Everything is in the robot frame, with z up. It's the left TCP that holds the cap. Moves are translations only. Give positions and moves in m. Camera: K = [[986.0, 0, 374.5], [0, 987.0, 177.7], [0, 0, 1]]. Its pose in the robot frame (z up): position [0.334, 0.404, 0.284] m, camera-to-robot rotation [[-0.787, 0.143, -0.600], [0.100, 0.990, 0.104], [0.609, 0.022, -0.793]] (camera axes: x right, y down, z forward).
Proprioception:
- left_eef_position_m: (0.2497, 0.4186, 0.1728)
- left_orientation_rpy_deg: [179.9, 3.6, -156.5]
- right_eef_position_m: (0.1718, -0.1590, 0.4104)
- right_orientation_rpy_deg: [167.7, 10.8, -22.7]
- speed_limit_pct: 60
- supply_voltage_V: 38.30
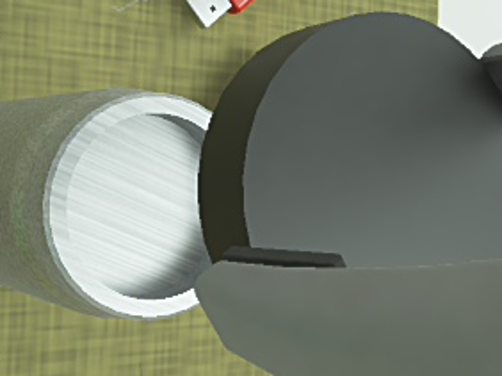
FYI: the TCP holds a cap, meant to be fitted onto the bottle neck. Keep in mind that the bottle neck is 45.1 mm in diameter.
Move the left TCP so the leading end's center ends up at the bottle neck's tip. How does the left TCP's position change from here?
(0.0027, 0.0049, -0.0605)
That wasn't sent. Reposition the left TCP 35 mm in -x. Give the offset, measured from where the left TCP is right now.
(-0.0350, 0.0000, 0.0000)
